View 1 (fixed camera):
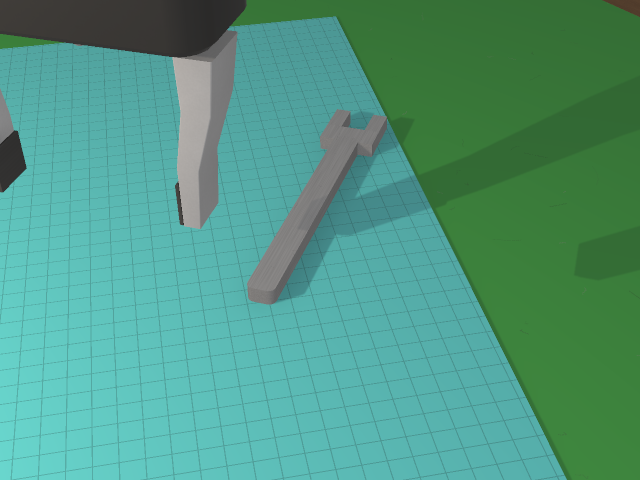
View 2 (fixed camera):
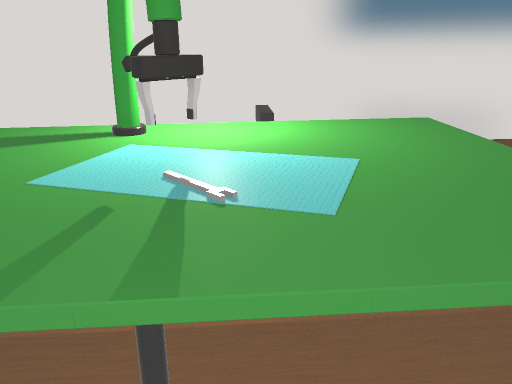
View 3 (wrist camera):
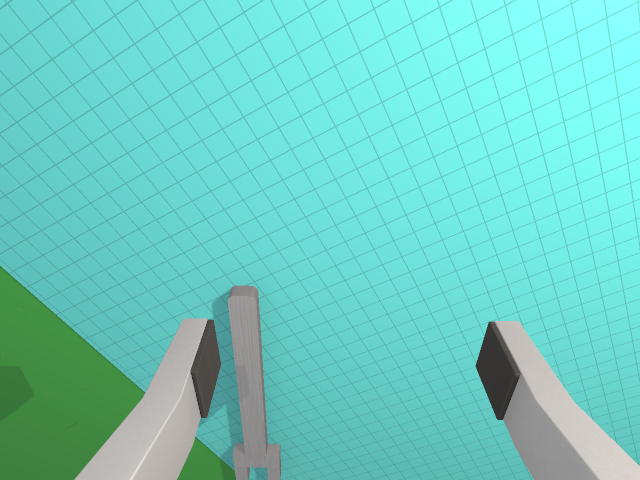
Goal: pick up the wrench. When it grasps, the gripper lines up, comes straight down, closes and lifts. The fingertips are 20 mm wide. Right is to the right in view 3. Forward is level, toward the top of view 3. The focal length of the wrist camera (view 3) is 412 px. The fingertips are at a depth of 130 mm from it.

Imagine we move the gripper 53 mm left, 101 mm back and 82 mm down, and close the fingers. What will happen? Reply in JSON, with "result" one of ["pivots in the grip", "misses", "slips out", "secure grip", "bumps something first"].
{"result": "secure grip"}

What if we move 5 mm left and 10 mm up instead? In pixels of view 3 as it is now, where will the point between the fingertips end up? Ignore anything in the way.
[335, 367]

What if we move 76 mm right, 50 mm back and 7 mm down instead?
[538, 423]

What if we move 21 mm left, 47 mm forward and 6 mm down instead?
[275, 202]

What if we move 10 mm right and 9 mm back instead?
[378, 361]
